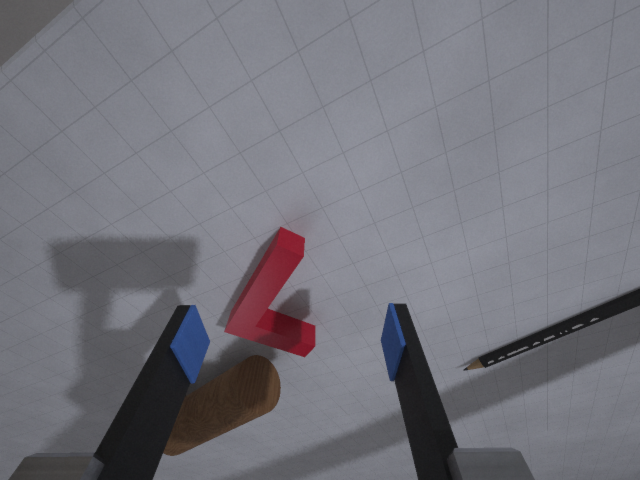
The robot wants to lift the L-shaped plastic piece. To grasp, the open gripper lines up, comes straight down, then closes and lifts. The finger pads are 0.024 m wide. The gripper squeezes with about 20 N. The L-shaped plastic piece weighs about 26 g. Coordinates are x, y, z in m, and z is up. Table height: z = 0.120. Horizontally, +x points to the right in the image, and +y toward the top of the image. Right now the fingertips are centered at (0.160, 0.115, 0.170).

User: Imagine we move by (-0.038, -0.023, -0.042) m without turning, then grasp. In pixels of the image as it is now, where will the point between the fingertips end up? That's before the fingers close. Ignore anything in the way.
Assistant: (237, 288)

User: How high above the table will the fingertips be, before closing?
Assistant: 0.008 m

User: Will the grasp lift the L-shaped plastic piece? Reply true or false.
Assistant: true

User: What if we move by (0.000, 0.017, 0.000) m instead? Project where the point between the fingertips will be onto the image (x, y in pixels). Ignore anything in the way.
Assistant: (291, 294)

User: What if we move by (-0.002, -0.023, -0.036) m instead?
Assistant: (296, 296)

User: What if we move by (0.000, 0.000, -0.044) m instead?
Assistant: (299, 255)
